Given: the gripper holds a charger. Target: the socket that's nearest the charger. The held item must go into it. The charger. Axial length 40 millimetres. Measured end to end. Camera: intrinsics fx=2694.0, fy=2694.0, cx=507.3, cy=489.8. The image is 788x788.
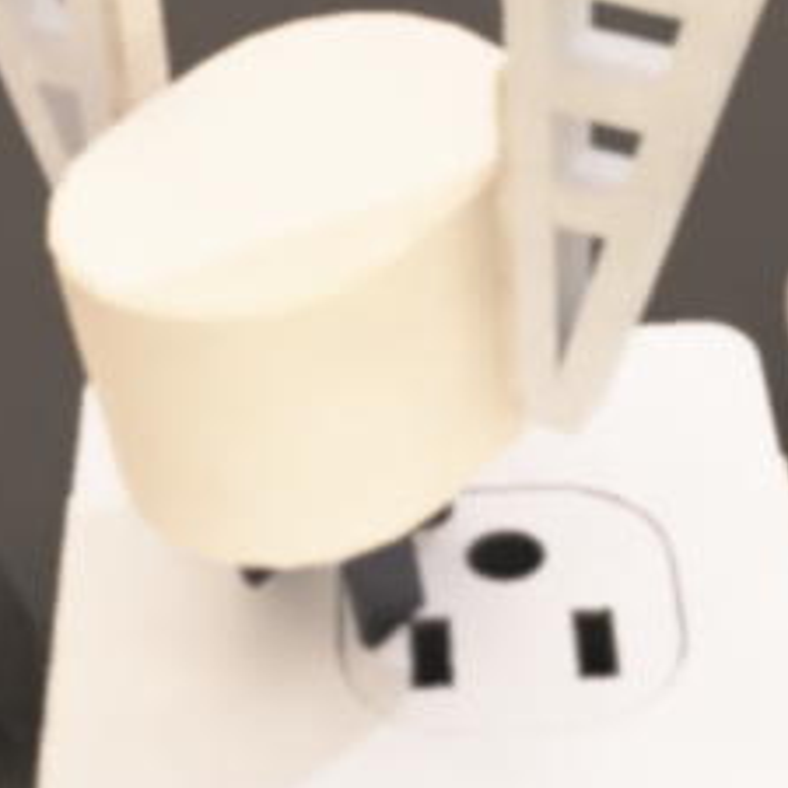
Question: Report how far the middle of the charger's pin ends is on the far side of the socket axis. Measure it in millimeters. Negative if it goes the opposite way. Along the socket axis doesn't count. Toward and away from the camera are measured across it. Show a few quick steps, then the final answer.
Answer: Tip at (378, 558), socket at (509, 603)
Gap along the axis ≈ 1.2 mm
Pushed straight in, it lands at (379, 569)
Its miss has a component of 41.5 px farther from the camera
Scale that way ≈ 8.29 px/mm
Offset = 41.5 / 8.29 = 5.0 mm
So: 5.0

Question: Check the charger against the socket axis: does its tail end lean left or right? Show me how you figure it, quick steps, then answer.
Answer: Tip at (378, 558)
30 mm back along its center line: (314, 260)
If it were straight, that would be at (353, 244)
The difference has a component of 40.1 px left
At about 13.82 px/mm, that's 40.1 / 13.82 = 2.9 mm
Its tail end leans asin(2.9 / 30) = 6° that way, so its tip points right
So: Left

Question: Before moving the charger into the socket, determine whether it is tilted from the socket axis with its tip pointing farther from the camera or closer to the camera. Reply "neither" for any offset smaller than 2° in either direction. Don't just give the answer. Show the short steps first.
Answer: Tip at (378, 558)
30 mm back along its center line: (314, 260)
If it were straight, that would be at (353, 244)
The difference has a component of 12.1 px closer to the camera
At about 7.73 px/mm, that's 12.1 / 7.73 = 1.6 mm
Its tail end leans asin(1.6 / 30) = 3° that way, so its tip points farther from the camera
So: Farther

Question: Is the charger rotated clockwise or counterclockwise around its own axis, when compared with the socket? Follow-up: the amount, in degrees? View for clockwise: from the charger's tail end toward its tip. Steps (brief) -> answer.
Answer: Across its tip, its midline runs from (308, 619) to (445, 499)
Matched to the socket, that would run from (380, 630) to (375, 489)
So it's rolled about 44° clockwise
So: 44° clockwise

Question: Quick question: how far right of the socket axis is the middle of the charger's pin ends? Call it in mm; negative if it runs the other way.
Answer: -10.2

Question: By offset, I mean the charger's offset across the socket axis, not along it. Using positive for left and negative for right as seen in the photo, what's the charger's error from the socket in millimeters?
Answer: +10.2 mm

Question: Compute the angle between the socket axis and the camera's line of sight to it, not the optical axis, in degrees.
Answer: 49

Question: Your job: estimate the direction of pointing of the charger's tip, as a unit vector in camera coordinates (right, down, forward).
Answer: [0.12, 0.73, 0.67]

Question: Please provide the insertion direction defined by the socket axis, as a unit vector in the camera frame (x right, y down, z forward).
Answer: [0.03, 0.78, 0.63]
